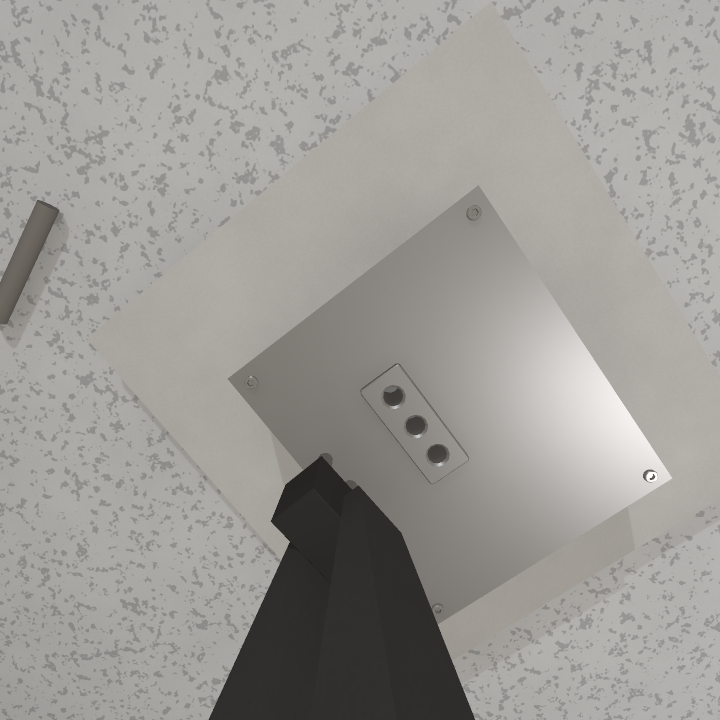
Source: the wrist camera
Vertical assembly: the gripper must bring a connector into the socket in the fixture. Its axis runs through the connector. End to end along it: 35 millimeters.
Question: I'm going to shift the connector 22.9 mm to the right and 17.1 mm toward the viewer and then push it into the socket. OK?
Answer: Not yet. Turn the connector 3° clockwise, as seen from its rear end. Then make that move, and push it straight in.
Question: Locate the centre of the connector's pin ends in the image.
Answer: [349, 486]
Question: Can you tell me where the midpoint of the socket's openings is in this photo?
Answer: [415, 426]
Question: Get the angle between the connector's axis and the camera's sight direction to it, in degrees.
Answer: 28°
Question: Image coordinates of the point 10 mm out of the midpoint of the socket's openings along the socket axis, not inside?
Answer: [420, 438]
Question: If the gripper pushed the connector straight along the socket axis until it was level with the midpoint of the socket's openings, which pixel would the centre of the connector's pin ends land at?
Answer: [350, 483]
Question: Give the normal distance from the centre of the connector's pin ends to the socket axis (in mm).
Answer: 28.6 mm
